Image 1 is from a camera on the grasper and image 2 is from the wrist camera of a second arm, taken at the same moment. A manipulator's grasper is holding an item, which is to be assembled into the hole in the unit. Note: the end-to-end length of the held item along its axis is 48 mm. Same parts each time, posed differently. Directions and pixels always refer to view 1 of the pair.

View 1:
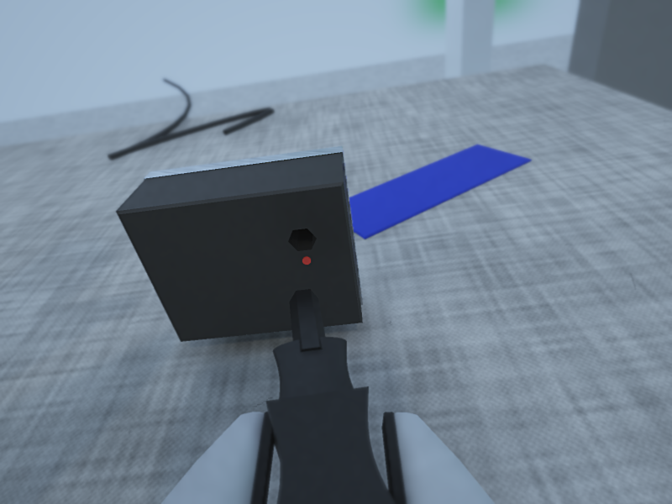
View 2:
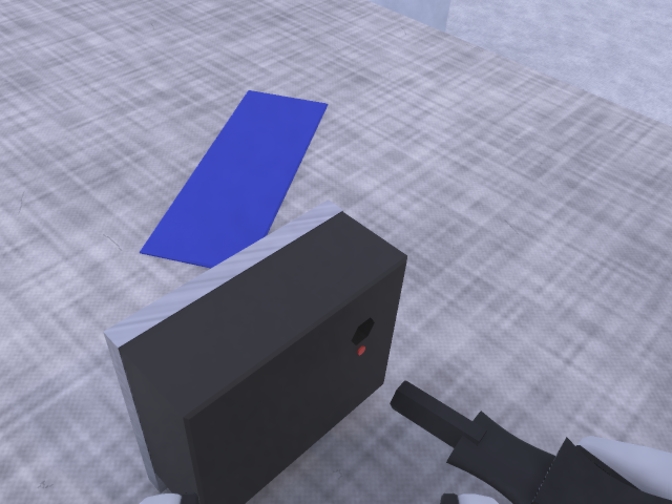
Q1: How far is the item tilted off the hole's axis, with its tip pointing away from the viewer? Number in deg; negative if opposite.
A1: +2

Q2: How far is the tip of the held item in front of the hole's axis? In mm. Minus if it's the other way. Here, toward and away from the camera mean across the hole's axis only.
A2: -8.4

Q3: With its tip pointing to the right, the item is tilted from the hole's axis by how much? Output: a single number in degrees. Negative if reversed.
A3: -8

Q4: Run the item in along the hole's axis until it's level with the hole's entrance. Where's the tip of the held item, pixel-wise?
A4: (306, 269)

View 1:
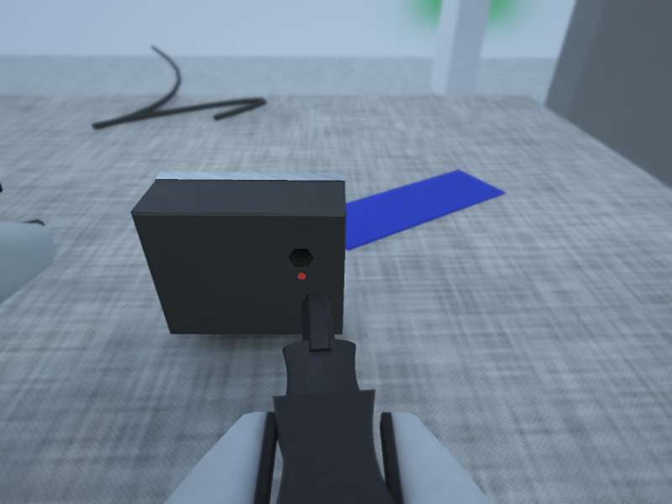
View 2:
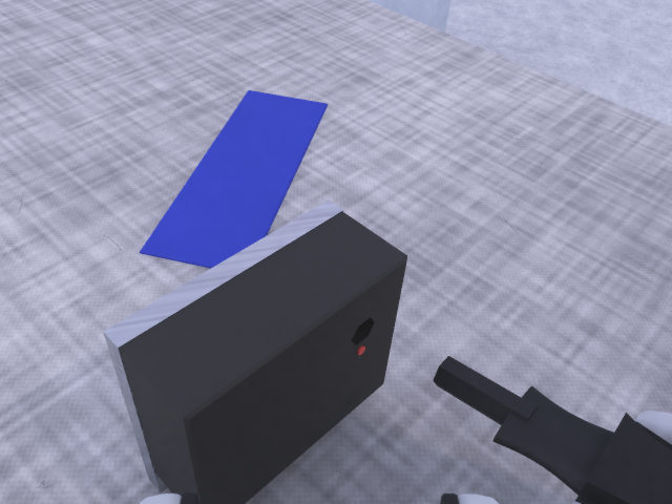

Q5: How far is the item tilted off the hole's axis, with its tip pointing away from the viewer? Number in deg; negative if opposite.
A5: +5

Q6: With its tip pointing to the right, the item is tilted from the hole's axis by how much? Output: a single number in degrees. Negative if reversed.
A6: -4

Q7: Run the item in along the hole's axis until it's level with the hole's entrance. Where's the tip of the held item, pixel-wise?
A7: (317, 258)

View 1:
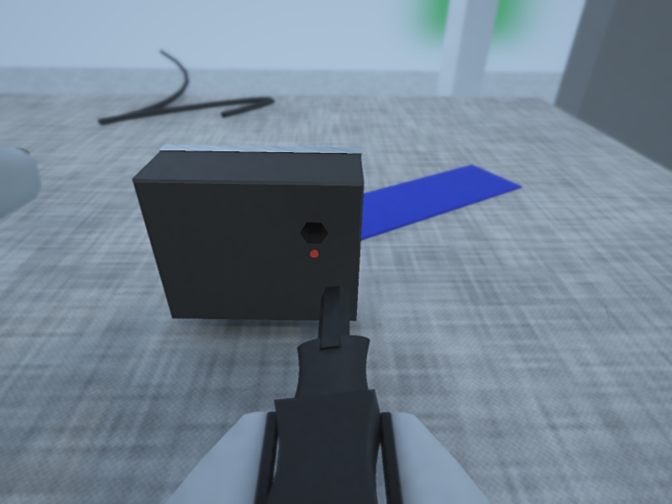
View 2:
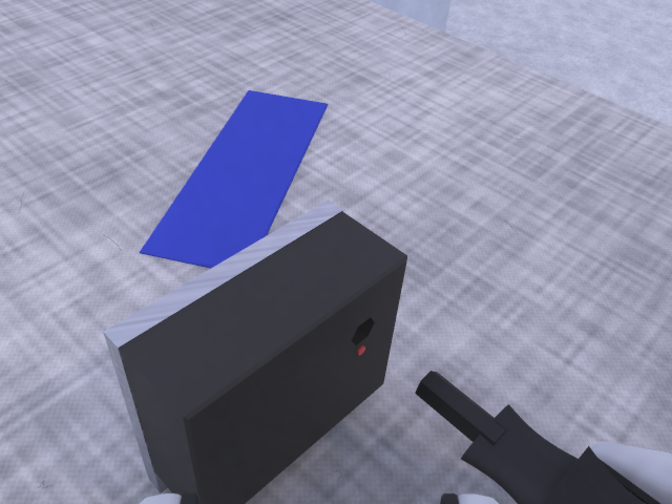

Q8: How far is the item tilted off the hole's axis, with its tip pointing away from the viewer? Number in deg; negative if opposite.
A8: 0

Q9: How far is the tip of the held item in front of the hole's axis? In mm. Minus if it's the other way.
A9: -7.9

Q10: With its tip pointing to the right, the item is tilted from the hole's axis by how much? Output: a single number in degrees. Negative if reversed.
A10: +1

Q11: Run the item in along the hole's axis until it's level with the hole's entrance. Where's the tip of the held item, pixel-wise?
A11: (335, 261)

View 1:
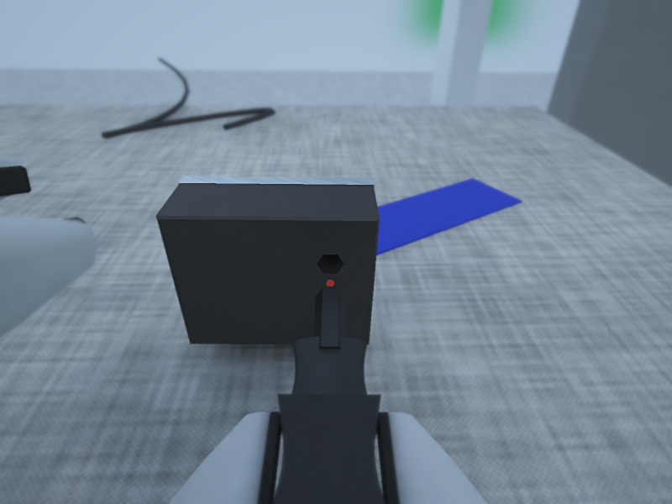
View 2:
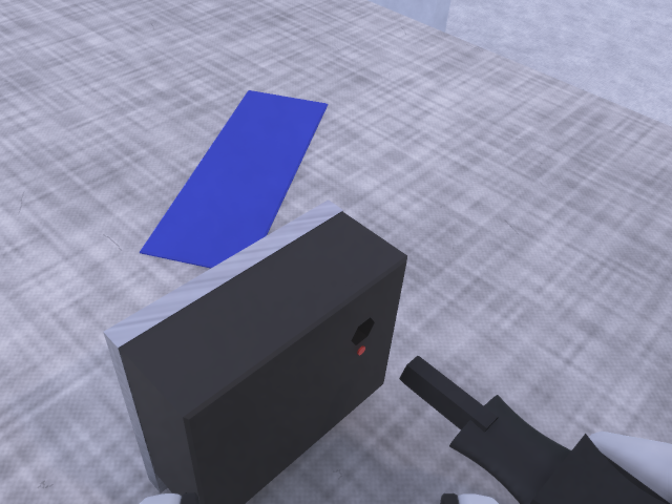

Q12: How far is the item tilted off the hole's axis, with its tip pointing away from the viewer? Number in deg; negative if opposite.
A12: 0

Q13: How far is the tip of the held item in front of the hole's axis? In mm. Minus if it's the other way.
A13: 0.0

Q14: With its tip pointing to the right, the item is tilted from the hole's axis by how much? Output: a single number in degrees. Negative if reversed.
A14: 0

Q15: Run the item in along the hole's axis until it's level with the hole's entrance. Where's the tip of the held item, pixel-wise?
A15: (330, 264)
